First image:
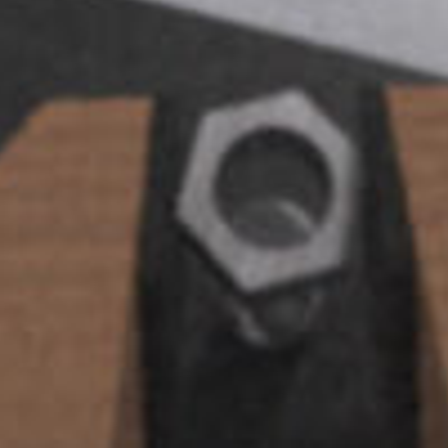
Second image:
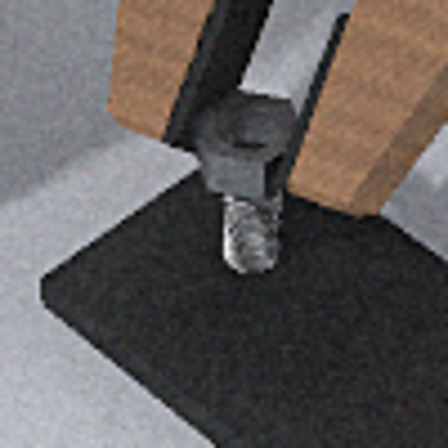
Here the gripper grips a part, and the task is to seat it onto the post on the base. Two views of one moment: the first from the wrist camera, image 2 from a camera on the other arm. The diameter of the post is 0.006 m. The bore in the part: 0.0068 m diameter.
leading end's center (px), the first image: (271, 212)
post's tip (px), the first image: (272, 249)
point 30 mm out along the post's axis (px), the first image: (270, 42)
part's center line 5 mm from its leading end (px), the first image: (273, 187)
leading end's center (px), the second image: (249, 164)
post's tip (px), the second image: (252, 184)
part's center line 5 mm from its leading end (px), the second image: (249, 126)
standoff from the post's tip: 3.8 mm
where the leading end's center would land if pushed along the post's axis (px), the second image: (249, 190)
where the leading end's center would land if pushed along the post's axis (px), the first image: (271, 233)
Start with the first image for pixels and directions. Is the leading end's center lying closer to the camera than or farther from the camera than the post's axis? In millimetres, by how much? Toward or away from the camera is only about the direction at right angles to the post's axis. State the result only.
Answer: 0.9 mm farther
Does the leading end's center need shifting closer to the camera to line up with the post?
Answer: yes
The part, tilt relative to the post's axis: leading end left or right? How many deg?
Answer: 2° left
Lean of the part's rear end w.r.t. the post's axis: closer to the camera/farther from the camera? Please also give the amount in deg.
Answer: 3° closer
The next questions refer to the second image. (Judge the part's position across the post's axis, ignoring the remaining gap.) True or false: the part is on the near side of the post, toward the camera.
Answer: True
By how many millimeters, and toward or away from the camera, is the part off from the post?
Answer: 0.8 mm toward the camera.
